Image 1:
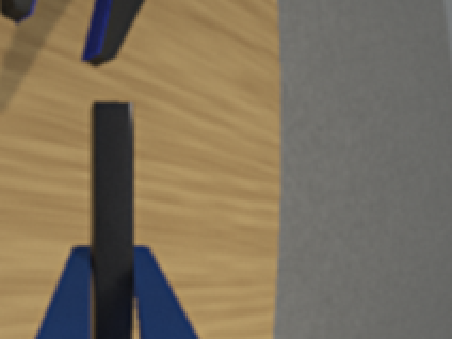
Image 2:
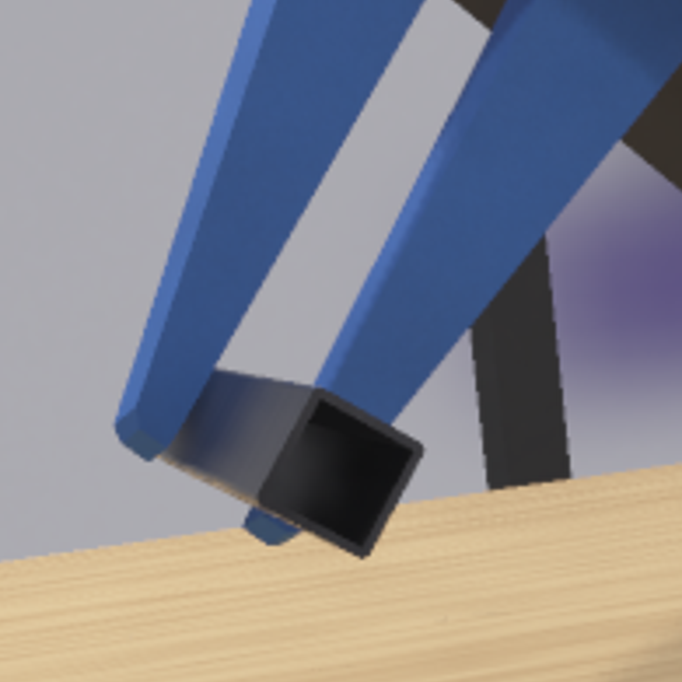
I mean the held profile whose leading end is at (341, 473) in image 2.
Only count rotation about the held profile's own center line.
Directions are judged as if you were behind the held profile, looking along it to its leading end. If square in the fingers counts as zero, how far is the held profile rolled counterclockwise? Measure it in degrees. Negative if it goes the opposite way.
-6.9
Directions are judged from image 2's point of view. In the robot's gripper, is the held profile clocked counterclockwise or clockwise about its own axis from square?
Counterclockwise
